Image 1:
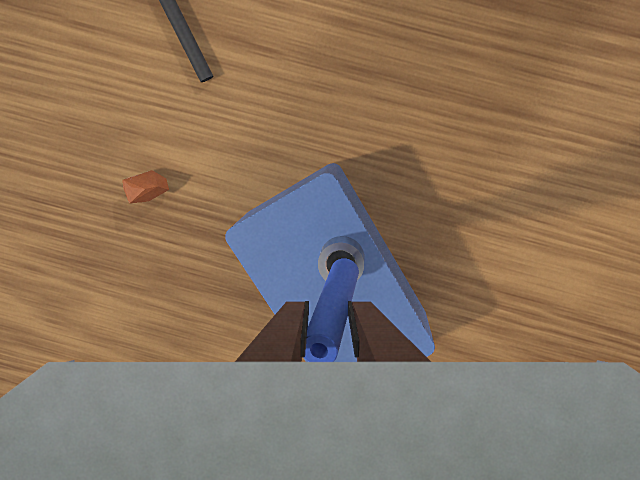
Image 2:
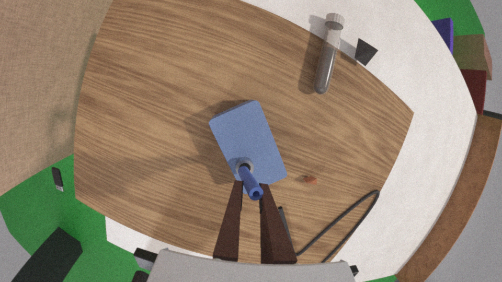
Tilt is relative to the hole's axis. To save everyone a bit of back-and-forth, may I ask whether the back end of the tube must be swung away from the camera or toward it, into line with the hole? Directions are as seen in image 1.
Toward

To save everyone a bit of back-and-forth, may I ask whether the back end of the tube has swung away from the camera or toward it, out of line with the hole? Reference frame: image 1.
Away

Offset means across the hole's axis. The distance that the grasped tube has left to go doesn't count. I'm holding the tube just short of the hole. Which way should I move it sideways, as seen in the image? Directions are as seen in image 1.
Left.

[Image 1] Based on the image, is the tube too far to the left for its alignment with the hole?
No

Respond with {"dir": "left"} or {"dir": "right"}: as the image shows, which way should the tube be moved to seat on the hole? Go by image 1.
{"dir": "left"}

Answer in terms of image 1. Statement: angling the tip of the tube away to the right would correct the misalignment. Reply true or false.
false
